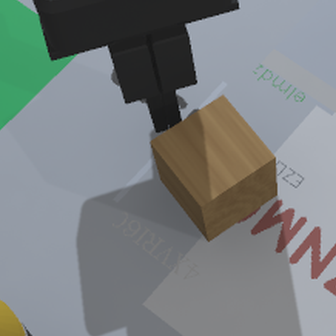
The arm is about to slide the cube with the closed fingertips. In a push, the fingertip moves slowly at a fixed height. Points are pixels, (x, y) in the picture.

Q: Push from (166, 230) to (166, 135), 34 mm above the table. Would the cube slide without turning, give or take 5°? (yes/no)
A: no
